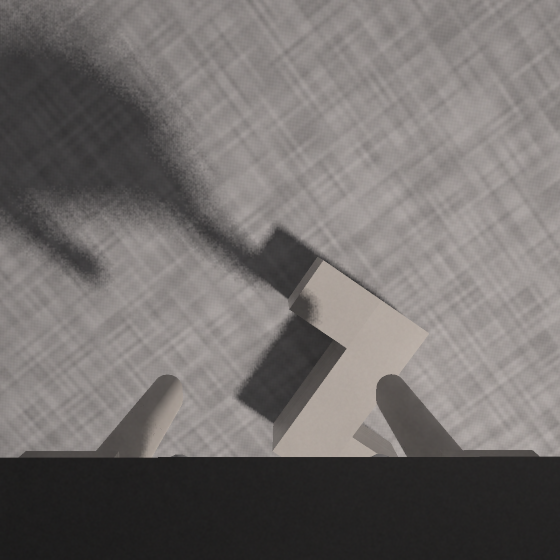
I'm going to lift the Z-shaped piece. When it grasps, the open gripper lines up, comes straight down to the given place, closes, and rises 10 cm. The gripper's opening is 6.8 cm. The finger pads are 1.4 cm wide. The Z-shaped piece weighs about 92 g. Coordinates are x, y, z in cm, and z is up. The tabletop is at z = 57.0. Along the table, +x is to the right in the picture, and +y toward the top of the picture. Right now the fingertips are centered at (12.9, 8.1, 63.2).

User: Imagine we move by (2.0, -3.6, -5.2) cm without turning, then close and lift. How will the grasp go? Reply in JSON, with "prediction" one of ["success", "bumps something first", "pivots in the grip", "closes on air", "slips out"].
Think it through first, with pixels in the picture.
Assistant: Open fingertips: (252, 419) and (388, 419)
Their height above the table: 1.0 cm
Way in: clear.
The fingers overlap it by 1.7 cm from their tips.
Width at the pads: 3.9 cm
Once gripped, the pads press on it about 30° from head-on.
Weight: about 92 g
Center of mass: (344, 382), 2.4 cm horizontally from the middle of where it's gripped
The pads can hold that.
Answer: {"prediction": "success"}
